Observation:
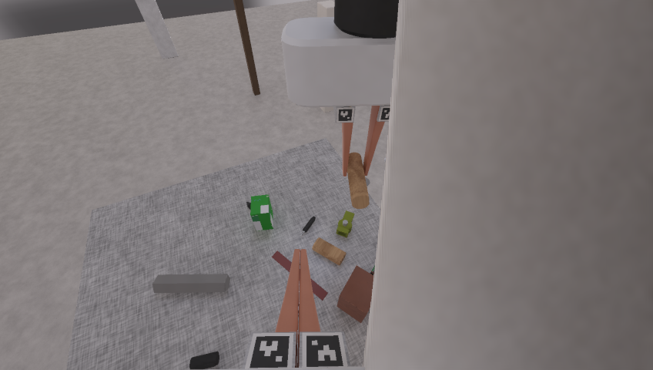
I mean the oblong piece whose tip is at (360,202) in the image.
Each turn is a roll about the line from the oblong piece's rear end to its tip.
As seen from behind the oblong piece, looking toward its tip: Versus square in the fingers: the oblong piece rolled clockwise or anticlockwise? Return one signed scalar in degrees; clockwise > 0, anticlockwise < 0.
+11
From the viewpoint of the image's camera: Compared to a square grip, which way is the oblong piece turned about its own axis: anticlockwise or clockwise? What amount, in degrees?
11 degrees anticlockwise
